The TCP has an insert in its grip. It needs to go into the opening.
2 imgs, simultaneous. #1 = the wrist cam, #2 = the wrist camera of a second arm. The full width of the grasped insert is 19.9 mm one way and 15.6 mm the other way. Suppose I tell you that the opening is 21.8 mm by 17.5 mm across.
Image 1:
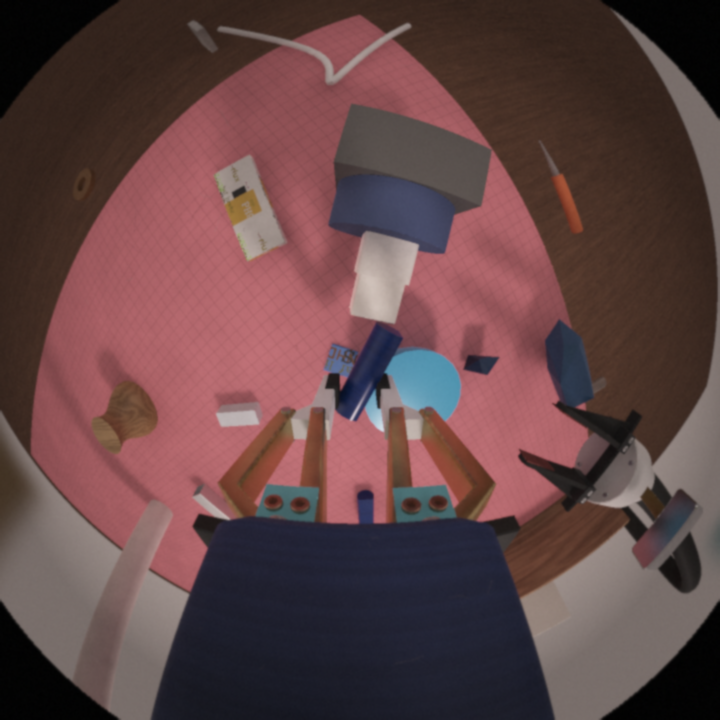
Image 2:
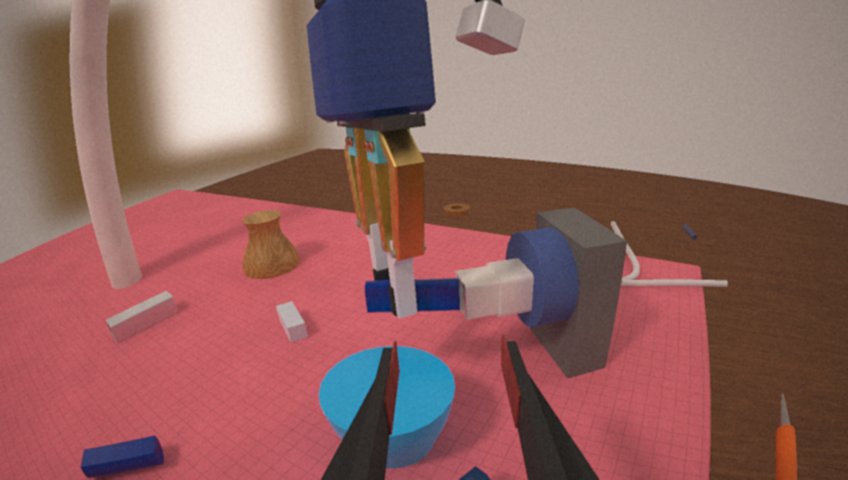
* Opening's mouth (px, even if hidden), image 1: (370, 315)
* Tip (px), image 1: (392, 330)
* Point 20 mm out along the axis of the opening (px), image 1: (362, 347)
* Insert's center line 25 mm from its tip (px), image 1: (371, 368)
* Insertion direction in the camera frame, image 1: [0.22, -0.91, -0.34]
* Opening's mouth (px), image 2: (460, 295)
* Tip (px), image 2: (459, 294)
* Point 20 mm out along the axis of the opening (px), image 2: (430, 300)
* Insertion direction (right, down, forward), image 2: [0.98, -0.13, 0.17]
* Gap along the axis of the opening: 4.1 mm
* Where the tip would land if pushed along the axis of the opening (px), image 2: (465, 292)
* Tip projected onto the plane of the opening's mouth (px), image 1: (394, 322)
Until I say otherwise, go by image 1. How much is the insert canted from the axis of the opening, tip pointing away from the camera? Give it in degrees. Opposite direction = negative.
3
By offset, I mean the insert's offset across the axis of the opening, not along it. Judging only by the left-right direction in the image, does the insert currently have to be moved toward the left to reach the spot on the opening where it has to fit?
Yes
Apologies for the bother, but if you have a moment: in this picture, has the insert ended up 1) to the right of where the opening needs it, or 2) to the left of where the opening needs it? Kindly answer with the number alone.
1
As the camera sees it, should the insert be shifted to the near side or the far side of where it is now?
the far side
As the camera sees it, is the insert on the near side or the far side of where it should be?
the near side
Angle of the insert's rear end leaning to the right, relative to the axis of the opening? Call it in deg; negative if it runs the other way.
-13
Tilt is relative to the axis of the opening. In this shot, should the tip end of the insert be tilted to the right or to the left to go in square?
It should be tilted to the left.
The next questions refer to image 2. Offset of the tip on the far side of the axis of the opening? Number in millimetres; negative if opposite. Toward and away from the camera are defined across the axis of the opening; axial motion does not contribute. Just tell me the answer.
-14.8
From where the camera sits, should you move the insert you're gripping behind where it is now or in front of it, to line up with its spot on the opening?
Behind
